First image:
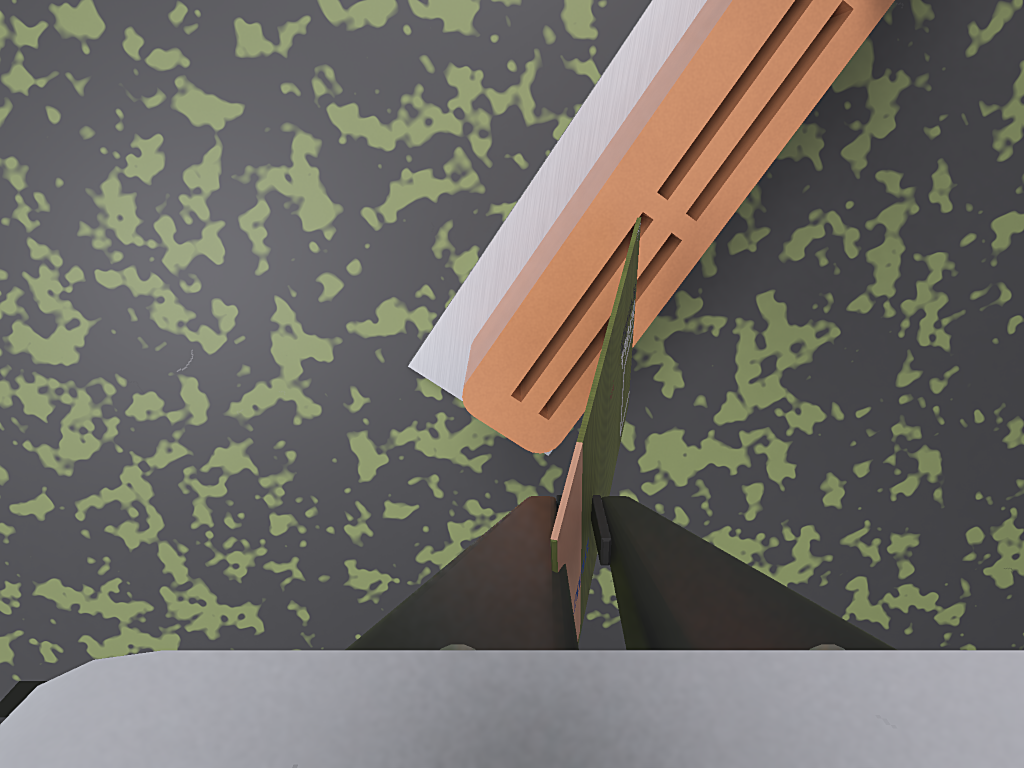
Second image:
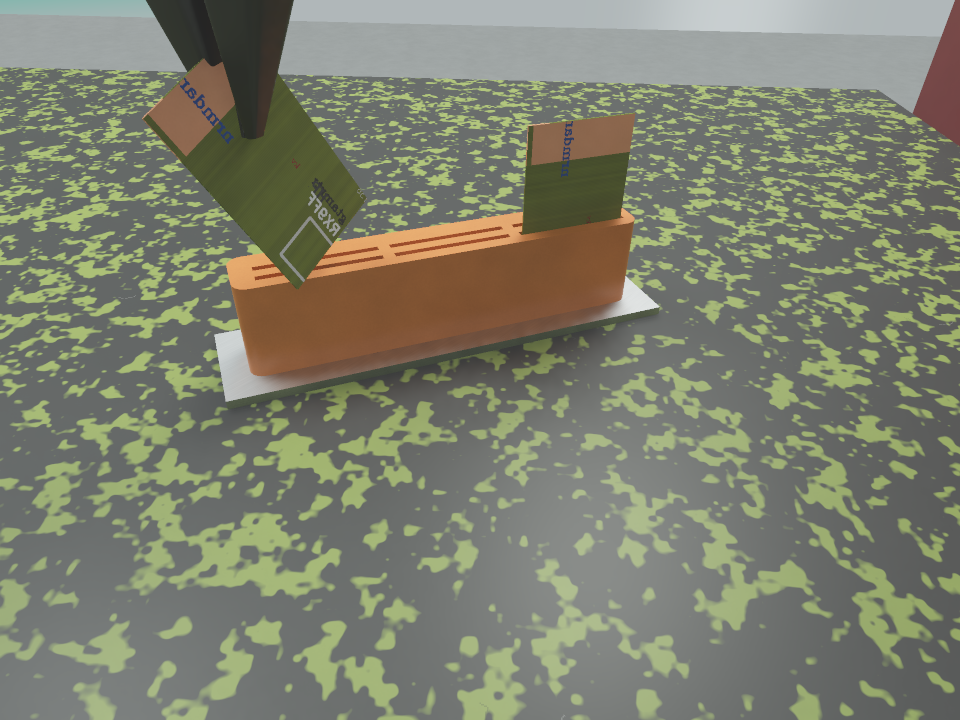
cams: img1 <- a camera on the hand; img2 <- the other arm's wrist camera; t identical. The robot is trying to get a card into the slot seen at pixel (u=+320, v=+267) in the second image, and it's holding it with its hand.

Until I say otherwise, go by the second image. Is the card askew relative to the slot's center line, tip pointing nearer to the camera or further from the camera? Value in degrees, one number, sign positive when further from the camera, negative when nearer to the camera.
6
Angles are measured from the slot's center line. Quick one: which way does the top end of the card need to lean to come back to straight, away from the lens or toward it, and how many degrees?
Away from the lens, 6°
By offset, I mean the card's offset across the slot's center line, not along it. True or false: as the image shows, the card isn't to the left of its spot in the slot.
True
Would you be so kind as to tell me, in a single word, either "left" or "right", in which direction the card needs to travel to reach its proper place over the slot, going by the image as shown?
left
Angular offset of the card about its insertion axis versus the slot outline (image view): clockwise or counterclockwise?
counterclockwise
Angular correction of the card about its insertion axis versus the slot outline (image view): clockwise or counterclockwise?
clockwise
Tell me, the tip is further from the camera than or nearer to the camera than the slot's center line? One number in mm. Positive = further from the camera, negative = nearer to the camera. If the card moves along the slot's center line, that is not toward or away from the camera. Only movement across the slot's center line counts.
0
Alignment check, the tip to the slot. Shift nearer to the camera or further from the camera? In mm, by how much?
0 mm
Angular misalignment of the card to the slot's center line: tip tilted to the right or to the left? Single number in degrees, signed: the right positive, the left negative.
28
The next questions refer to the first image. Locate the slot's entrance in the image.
(607, 330)
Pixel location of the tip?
(632, 319)
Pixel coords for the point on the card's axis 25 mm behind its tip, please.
(616, 388)
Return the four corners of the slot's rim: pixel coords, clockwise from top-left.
(671, 232), (682, 240), (548, 420), (538, 413)
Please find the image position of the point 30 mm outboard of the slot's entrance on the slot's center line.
(625, 362)
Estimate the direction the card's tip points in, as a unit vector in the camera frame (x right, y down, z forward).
[0.25, -0.65, 0.72]
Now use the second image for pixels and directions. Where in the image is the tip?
(333, 242)
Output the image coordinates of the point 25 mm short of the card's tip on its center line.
(298, 199)
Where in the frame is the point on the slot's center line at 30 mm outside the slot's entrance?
(312, 203)
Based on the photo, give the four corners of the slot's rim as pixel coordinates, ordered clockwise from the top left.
(254, 276), (382, 255), (384, 258), (255, 280)
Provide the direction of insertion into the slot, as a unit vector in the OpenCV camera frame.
[-0.02, 0.80, 0.60]
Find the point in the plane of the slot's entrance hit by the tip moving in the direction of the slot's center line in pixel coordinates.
(336, 265)
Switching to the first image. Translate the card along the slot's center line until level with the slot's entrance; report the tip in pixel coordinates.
(625, 309)
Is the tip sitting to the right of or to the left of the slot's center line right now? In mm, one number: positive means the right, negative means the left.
4
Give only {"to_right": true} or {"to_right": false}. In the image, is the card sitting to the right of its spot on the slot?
{"to_right": true}
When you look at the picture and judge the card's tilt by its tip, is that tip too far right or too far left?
The tip is too far right.
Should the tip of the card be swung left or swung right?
It should be swung left.
